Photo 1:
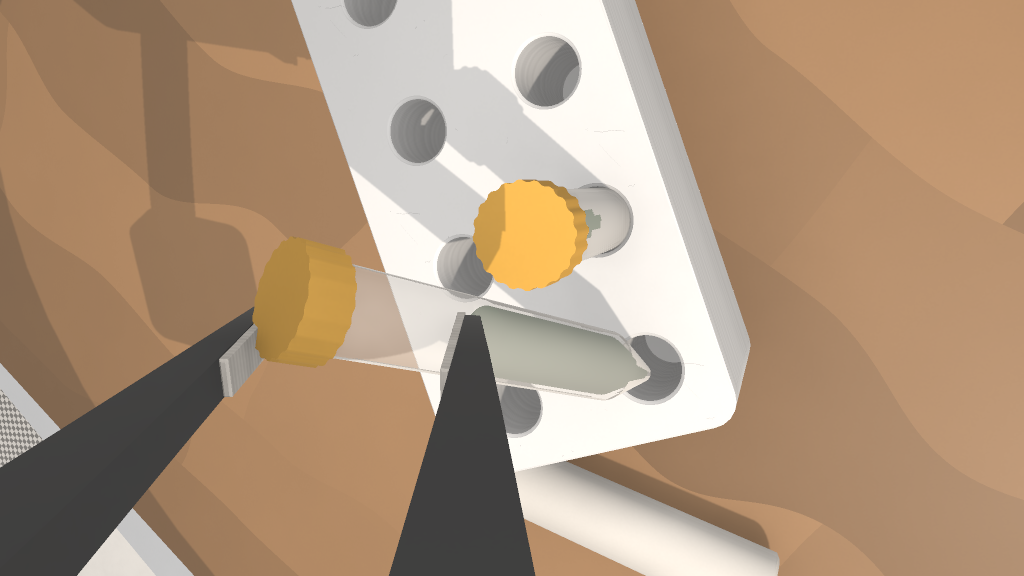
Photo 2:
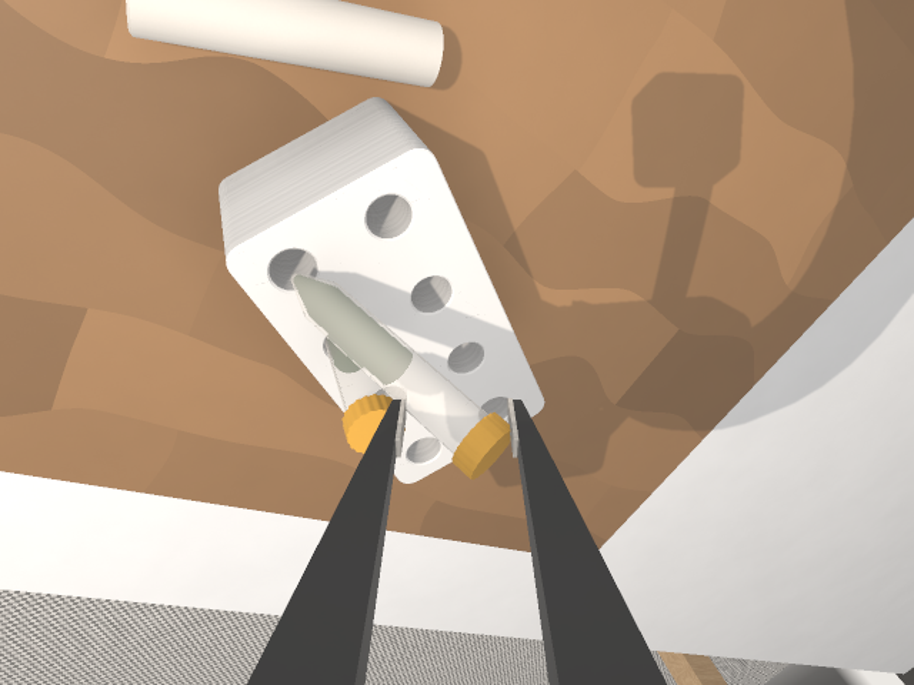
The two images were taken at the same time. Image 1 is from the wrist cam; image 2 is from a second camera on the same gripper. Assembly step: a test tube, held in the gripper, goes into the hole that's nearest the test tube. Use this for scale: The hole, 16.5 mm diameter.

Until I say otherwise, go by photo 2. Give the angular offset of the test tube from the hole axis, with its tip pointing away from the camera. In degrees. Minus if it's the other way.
-21
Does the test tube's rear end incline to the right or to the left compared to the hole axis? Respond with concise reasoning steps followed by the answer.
Tip at (295, 277)
50 mm back along its center line: (396, 367)
If it were straight, that would be at (319, 363)
The difference has a component of 76.4 px to the right
At about 3.37 px/mm, that's 76.4 / 3.37 = 22.7 mm
Its rear end leans asin(22.7 / 50) = 27° that way, so its tip points to the left
Final answer: Right
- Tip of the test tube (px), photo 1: (643, 373)
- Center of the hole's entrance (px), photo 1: (647, 369)
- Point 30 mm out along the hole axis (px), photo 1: (619, 405)
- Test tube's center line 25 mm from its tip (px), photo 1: (572, 358)
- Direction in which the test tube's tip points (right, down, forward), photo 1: [0.74, 0.21, 0.64]
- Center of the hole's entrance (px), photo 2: (294, 271)
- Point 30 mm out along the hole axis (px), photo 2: (306, 317)
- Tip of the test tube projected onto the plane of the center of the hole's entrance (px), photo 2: (294, 271)
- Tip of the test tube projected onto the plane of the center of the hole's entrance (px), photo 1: (647, 369)
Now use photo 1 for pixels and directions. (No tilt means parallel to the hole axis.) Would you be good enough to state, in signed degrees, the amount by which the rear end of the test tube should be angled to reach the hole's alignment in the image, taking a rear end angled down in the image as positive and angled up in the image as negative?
+17°
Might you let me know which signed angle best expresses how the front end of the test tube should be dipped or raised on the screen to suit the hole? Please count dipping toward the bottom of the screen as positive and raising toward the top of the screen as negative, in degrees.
-17°
